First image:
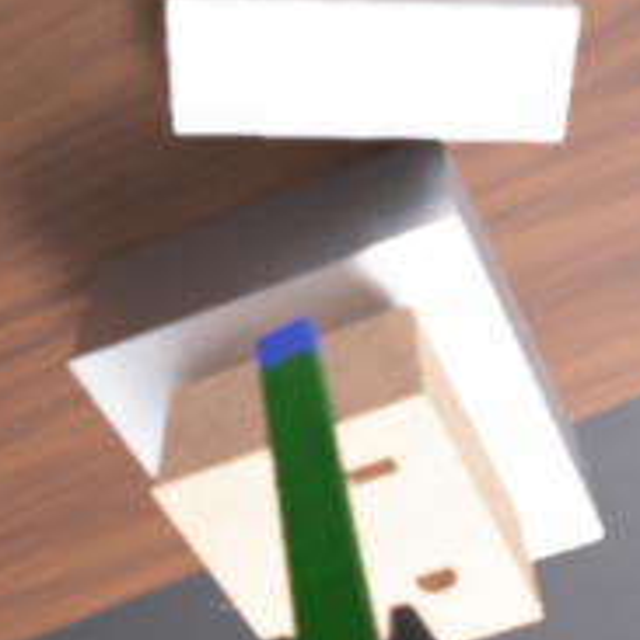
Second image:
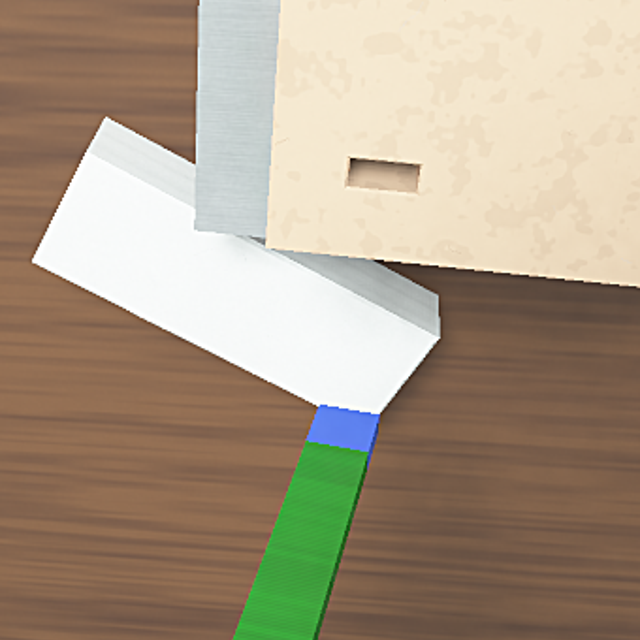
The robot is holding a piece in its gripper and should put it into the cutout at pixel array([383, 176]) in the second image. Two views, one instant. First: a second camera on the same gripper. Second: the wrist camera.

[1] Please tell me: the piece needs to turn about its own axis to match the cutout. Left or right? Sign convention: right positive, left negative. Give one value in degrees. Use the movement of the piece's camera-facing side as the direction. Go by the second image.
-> 2
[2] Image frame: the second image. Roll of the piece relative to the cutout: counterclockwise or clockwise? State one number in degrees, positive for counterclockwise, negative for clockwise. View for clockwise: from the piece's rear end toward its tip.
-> 2
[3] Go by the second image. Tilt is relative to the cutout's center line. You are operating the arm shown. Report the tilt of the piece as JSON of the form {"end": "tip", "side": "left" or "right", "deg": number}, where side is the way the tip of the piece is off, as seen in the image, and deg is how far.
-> {"end": "tip", "side": "right", "deg": 8}
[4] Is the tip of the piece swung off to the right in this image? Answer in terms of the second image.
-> Yes.
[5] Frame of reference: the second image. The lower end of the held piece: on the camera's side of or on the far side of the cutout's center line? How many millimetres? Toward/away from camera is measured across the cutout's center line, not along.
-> Far side, 34 mm
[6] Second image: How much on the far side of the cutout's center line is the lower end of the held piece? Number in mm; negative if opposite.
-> 34
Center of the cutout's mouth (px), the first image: (372, 471)
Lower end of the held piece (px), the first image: (285, 336)
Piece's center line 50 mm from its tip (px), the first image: (329, 588)
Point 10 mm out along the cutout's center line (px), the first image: (374, 516)
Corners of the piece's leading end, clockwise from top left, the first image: (254, 340), (305, 315), (316, 332), (266, 357)
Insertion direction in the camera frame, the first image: [-0.06, -0.53, 0.85]
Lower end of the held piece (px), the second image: (348, 419)
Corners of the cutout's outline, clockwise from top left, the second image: (349, 159), (420, 166), (416, 194), (346, 187)
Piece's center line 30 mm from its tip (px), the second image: (296, 576)
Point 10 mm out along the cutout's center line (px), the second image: (380, 216)
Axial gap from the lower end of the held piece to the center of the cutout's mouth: 4 mm
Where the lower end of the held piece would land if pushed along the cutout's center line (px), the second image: (350, 399)
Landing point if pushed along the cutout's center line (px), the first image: (286, 318)
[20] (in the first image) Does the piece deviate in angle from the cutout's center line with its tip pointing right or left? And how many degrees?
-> Left, 7 deg
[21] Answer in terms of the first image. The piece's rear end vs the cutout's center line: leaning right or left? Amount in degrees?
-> Right, 7 deg
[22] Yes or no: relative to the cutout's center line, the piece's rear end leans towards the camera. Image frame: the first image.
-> Yes
